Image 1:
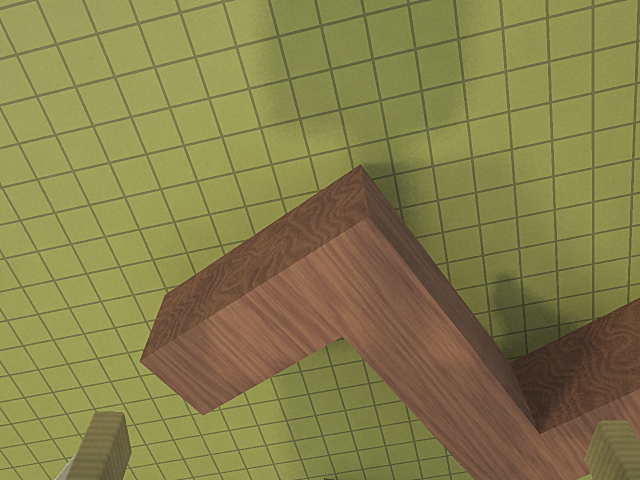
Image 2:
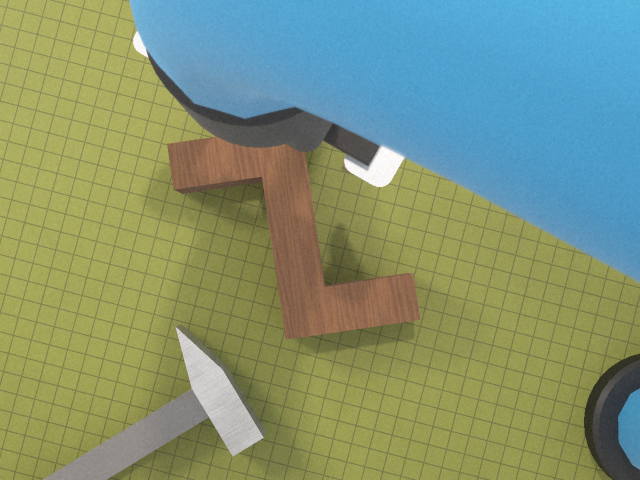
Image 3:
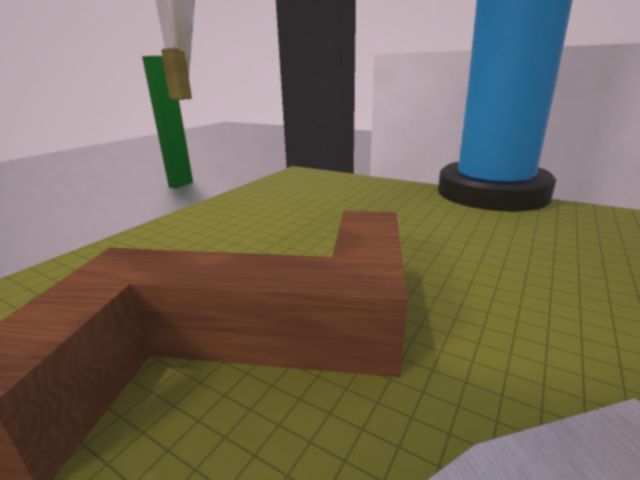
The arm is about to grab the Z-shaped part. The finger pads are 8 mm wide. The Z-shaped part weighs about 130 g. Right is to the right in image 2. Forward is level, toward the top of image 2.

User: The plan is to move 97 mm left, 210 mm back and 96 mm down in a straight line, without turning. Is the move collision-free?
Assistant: No.
